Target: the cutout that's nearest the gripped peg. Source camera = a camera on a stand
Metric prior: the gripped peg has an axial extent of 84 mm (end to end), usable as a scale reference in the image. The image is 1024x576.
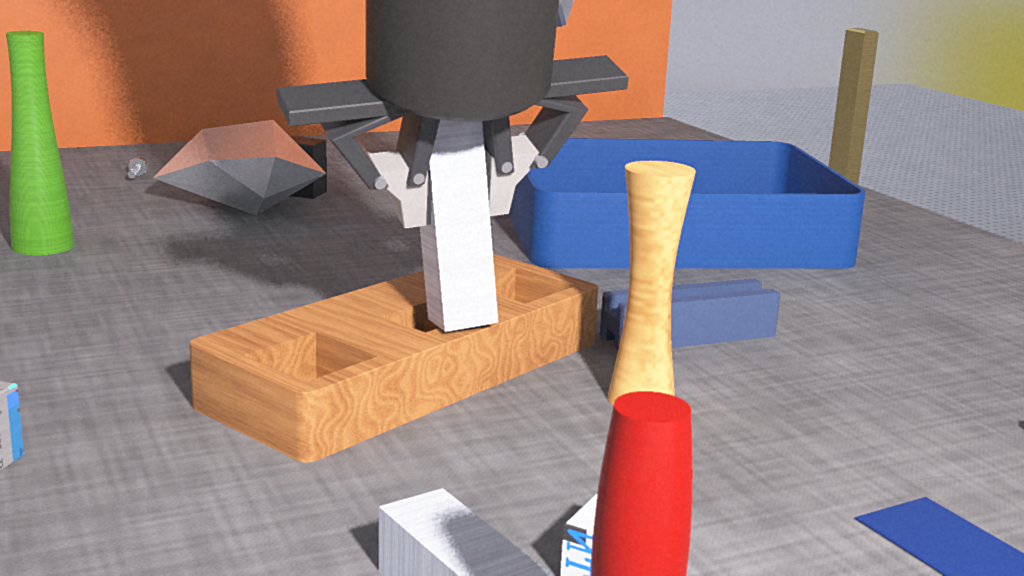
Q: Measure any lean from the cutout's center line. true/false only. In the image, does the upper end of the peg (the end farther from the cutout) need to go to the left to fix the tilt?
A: false
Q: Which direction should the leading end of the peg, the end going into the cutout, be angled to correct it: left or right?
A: left
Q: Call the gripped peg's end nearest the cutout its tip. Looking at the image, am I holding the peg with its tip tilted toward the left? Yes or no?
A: No
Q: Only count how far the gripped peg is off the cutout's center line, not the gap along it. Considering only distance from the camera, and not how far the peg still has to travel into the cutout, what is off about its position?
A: It is too close to the camera
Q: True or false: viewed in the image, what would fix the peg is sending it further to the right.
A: False
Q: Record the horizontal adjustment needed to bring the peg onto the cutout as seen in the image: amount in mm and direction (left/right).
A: 16 mm left
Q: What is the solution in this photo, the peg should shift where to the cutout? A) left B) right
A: A
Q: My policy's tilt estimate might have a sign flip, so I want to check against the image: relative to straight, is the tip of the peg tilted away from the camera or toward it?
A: The tip is tilted toward the camera.
